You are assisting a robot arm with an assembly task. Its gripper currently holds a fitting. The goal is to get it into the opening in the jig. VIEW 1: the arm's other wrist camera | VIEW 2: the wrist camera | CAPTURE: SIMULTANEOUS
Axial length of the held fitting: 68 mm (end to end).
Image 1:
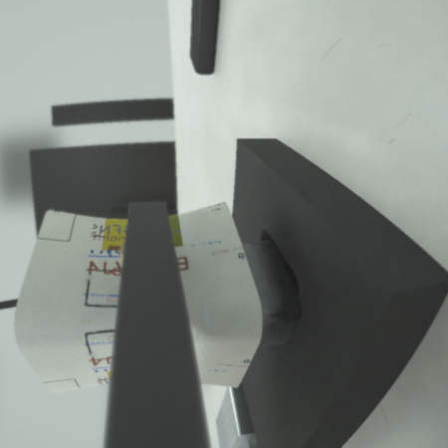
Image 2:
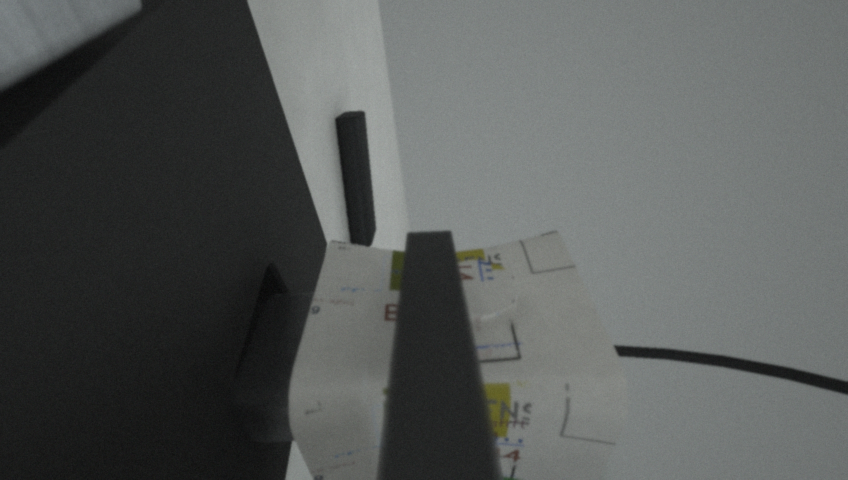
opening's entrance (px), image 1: [274, 277]
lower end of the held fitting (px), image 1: [280, 289]
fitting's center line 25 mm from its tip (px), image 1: [199, 297]
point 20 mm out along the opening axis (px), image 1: [213, 282]
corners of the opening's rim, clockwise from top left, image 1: [263, 227], [299, 285], [285, 333], [256, 271]
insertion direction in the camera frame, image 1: [1.00, -0.04, -0.01]
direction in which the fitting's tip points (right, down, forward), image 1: [1.00, -0.04, -0.01]
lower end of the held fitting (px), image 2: [261, 362]
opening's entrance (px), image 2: [267, 337]
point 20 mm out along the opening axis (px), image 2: [352, 333]
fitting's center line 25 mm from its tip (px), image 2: [372, 358]
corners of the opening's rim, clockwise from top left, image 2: [270, 260], [291, 300], [264, 420], [233, 389]
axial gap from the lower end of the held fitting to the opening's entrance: 0 mm
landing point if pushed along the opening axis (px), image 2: [261, 362]
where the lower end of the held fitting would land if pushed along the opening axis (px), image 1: [281, 289]
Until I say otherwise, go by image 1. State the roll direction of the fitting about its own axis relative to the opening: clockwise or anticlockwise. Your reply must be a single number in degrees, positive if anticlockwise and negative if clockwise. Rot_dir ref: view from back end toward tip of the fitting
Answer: -12
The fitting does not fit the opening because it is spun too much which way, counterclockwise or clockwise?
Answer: clockwise
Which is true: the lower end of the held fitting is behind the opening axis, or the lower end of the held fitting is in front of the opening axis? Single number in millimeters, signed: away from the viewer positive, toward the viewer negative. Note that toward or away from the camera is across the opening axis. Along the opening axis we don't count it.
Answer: -5
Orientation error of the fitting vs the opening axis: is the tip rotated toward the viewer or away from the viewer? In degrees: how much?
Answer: 0 deg
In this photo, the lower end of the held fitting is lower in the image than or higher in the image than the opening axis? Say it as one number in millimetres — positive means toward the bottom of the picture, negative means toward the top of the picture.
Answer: 4
